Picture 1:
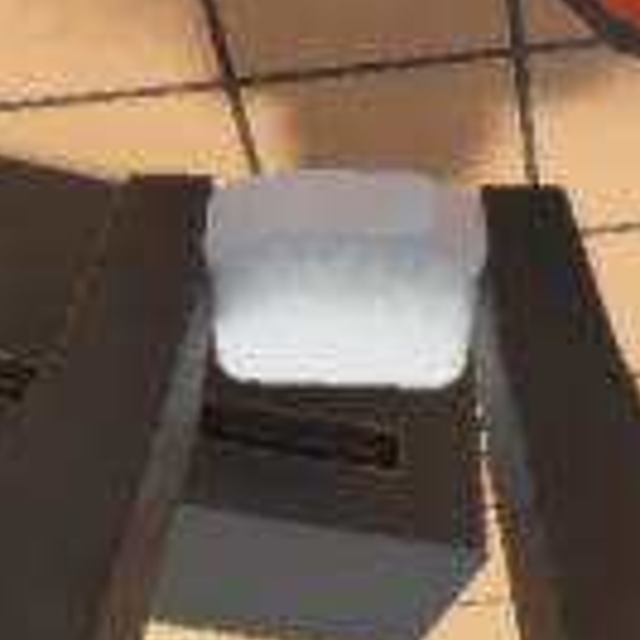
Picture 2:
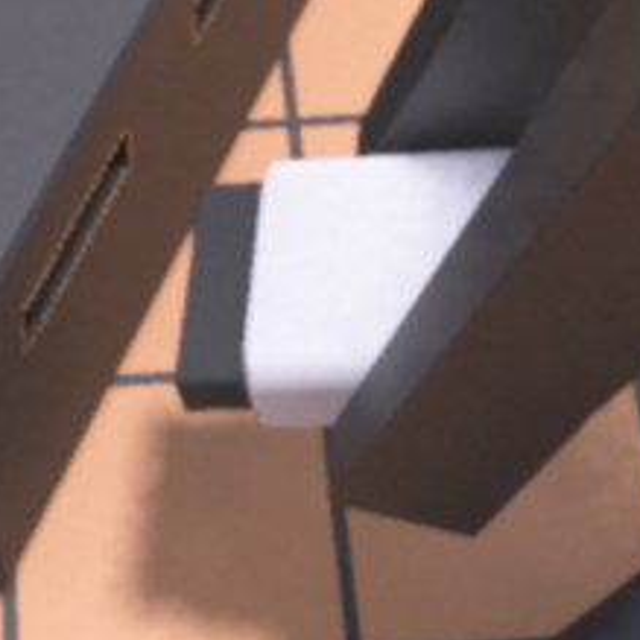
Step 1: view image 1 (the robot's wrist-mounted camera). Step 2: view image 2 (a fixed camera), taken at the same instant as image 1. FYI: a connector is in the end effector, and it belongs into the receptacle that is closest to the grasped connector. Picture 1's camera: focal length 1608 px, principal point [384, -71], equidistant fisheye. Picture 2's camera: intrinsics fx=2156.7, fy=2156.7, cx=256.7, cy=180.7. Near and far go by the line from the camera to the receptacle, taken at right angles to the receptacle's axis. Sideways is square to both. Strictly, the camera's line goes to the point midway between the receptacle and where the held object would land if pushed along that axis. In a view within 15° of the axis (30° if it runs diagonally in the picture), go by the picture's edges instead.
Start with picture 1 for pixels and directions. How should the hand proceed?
Swing the connector's rear end 10° right and 18° away from the camera, pivoting on its tip. Shift the connector 2 mm towards the camera. Then slide it straight in.
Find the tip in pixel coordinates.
[341, 365]
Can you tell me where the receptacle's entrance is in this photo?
[301, 435]
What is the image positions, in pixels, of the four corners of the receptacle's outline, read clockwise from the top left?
[202, 396], [399, 431], [400, 472], [199, 438]
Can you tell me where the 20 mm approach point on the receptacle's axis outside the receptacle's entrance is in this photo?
[355, 337]
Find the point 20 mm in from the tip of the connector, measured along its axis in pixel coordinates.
[343, 284]
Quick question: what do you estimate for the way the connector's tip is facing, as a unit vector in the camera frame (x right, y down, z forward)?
[-0.04, 0.63, 0.77]
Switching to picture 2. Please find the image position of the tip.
[192, 295]
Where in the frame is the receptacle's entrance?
[77, 237]
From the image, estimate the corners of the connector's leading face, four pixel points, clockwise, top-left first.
[200, 180], [211, 214], [185, 415], [172, 383]
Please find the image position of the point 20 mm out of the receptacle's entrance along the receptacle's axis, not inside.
[274, 302]
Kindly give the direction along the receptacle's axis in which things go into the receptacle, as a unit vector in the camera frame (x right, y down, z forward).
[-0.93, -0.30, 0.22]
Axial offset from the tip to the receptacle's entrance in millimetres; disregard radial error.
12 mm
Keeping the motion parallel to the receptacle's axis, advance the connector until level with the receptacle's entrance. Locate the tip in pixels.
[74, 255]
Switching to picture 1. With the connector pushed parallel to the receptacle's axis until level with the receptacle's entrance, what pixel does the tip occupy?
[309, 423]
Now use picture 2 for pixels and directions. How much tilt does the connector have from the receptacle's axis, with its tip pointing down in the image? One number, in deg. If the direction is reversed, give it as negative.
20
